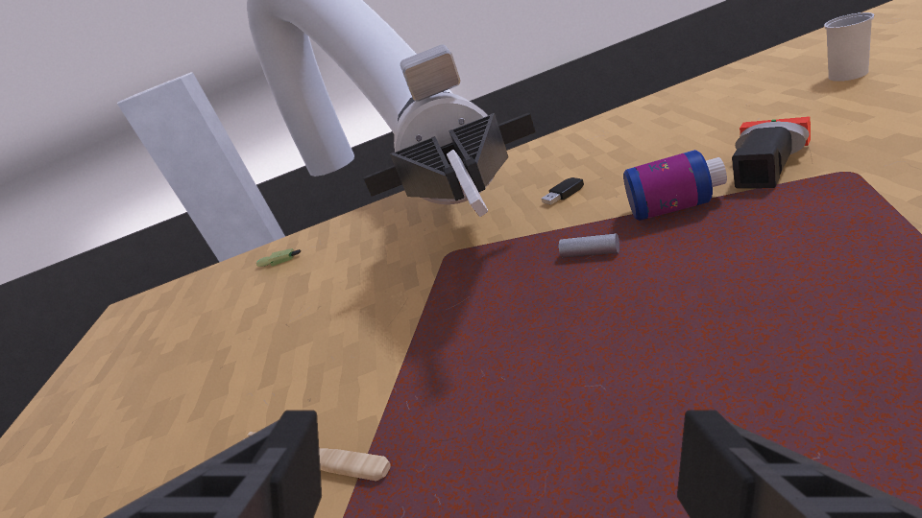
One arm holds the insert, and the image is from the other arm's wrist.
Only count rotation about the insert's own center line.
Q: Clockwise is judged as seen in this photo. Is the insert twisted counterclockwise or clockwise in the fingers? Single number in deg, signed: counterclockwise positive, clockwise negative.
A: +16

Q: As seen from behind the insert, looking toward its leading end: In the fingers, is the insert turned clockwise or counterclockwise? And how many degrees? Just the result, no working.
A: Clockwise, 16°

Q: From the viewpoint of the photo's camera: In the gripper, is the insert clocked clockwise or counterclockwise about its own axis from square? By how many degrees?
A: Counterclockwise, 16°

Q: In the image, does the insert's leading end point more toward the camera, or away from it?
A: Toward

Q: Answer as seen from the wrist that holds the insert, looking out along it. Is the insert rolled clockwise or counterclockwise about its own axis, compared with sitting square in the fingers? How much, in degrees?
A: Clockwise, 16°
